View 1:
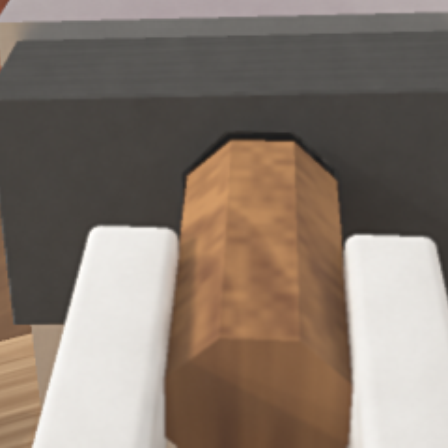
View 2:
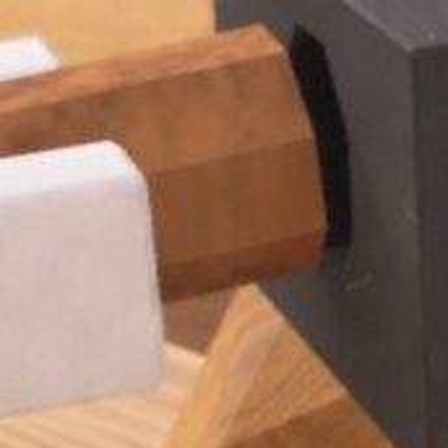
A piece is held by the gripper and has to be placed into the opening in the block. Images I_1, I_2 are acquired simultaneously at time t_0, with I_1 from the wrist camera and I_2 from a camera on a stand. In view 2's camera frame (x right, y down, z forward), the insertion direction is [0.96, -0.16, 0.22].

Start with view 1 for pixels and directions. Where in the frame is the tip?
(261, 203)
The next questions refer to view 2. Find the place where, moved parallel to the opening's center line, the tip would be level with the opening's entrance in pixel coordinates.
(316, 143)
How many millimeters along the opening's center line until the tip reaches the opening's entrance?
2.3 mm
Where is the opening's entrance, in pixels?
(316, 154)
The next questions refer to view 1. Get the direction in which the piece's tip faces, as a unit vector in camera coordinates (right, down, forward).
[0.05, -0.43, 0.90]
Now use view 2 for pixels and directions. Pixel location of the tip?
(288, 147)
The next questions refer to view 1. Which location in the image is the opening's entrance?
(261, 200)
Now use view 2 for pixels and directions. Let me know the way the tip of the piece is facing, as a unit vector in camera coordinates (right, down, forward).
[0.95, -0.24, 0.18]
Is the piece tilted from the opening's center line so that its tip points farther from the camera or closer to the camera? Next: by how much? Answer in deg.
Closer, 1°
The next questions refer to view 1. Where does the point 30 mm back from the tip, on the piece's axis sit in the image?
(258, 374)
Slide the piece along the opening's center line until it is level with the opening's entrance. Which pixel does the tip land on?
(261, 194)
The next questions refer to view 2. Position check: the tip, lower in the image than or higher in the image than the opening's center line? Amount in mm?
Higher, 0.8 mm
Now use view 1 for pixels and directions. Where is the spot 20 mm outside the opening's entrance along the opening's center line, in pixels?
(258, 290)
